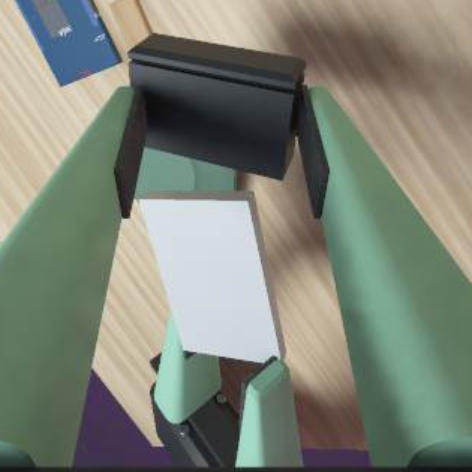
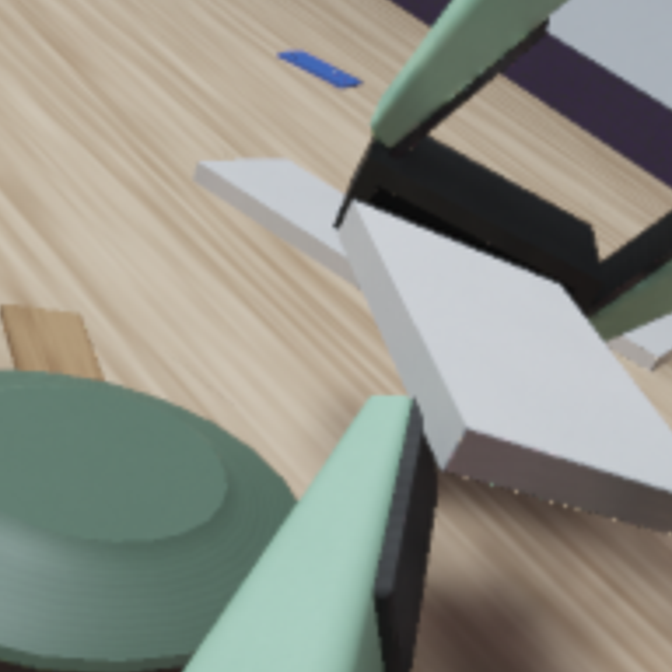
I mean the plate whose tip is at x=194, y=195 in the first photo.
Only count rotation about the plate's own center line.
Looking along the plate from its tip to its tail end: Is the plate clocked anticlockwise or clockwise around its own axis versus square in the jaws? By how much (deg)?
anticlockwise, 31°
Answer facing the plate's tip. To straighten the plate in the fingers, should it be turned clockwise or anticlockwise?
clockwise
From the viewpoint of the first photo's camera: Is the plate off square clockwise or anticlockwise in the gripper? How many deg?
anticlockwise, 31°
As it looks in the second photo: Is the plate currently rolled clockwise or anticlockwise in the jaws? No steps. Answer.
clockwise
